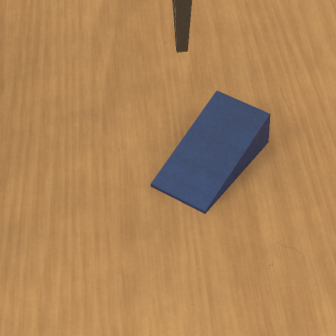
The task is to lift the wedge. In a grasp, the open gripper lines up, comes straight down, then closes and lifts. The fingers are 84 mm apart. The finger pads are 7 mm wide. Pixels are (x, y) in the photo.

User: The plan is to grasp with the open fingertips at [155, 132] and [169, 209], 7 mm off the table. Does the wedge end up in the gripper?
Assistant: No
